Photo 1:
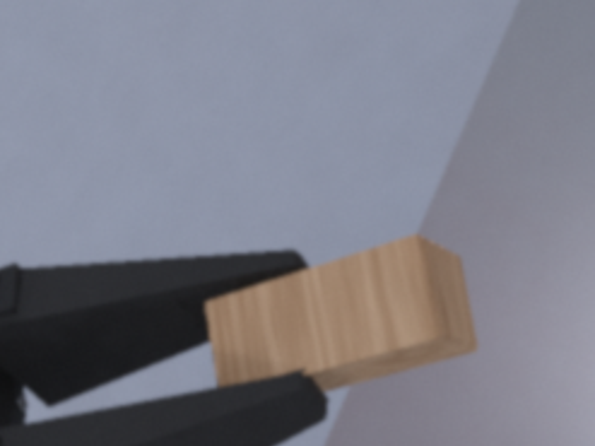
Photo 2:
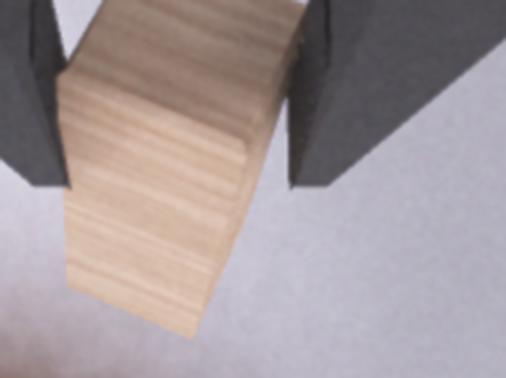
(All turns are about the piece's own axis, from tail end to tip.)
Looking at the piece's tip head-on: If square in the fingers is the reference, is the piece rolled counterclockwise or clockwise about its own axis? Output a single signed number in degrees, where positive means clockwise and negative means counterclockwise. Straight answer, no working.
-22.7
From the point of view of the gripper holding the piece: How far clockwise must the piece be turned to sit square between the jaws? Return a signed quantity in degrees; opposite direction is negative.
-22.7
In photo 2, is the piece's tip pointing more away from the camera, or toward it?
Away
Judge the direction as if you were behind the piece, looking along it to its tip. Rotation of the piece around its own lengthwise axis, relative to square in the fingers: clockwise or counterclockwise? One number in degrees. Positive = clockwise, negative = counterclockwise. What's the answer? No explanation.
22.7
